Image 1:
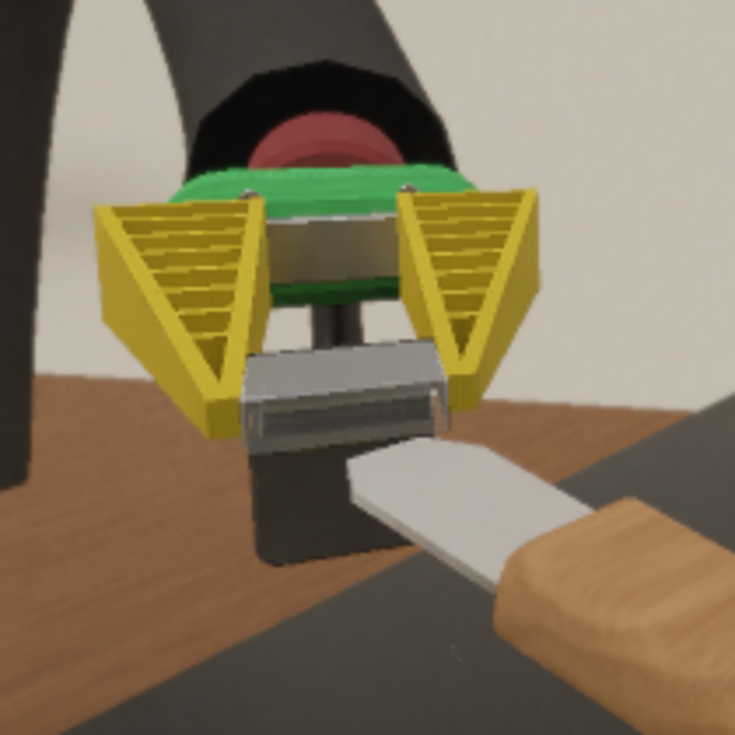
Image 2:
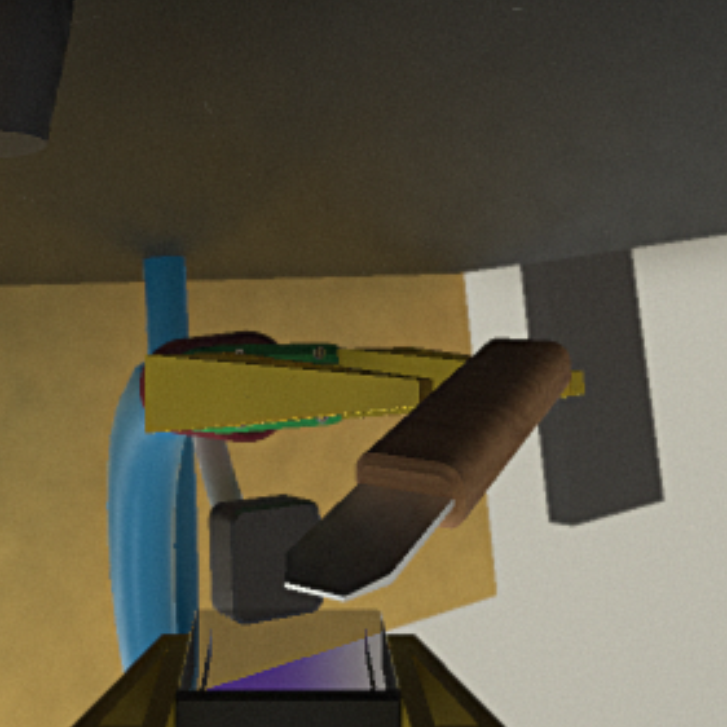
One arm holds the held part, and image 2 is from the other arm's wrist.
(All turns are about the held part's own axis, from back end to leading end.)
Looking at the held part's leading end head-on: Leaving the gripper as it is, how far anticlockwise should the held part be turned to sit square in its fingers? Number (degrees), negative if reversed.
-22.6
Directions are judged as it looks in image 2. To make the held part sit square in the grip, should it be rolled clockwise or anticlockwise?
Clockwise
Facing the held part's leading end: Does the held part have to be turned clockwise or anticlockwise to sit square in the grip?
Clockwise
